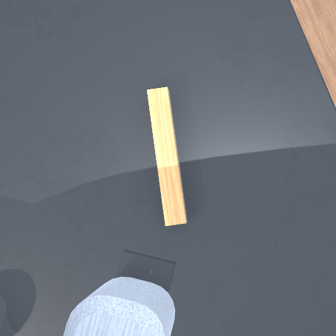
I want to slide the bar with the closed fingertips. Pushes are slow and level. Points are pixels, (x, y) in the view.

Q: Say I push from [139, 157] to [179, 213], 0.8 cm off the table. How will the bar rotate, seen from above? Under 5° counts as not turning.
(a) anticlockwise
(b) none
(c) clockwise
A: a
